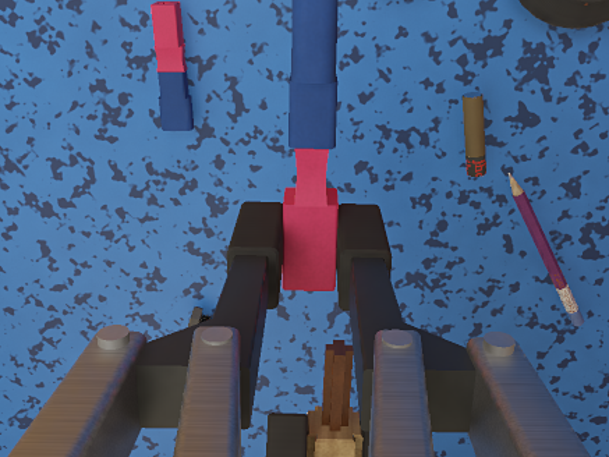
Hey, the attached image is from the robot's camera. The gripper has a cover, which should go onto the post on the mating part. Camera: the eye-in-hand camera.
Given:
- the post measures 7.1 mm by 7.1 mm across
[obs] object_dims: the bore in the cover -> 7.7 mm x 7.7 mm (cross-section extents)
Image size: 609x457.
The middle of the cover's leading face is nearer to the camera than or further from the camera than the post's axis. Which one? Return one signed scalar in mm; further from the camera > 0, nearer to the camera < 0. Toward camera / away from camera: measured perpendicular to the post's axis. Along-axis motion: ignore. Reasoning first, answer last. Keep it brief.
Leading end at (309, 279), post at (339, 347)
Gap along the axis ≈ 22.9 mm
Pushed straight on, it lands at (305, 362)
Its miss has a component of 16.8 px nearer to the camera
Scale that way ≈ 2.25 px/mm
Offset = 16.8 / 2.25 = 7.5 mm
So: -7.5
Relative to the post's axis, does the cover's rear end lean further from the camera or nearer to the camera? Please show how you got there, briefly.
Leading end at (309, 279)
50 mm back along its center line: (313, 65)
If it were straight, that would be at (318, 67)
The difference has a component of 1.1 px further from the camera
At about 0.85 px/mm, that's 1.1 / 0.85 = 1.3 mm
Its rear end leans asin(1.3 / 50) = 1° that way, so its leading end points nearer to the camera
So: further
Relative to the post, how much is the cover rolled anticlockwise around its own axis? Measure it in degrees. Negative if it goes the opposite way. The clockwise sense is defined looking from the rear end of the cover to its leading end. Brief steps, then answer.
Across its leading end, its midline runs from (283, 279) to (334, 280)
Matched to the post, that would run from (283, 279) to (334, 280)
So it's rolled about 0°
So: 0
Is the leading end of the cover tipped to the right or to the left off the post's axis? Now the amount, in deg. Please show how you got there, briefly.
Leading end at (309, 279)
50 mm back along its center line: (313, 65)
If it were straight, that would be at (318, 67)
The difference has a component of 4.6 px to the left
At about 4.74 px/mm, that's 4.6 / 4.74 = 1.0 mm
Its rear end leans asin(1.0 / 50) = 1° that way, so its leading end points to the right
So: 1° right
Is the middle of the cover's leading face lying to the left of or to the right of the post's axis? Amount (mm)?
8.3 mm left
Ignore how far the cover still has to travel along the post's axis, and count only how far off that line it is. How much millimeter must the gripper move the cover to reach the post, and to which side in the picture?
8.3 mm to the right
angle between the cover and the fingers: 90°
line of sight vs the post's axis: 57°
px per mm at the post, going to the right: 3.9
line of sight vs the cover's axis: 64°
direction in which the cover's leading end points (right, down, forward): [-0.03, 0.95, 0.32]
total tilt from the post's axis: 2°
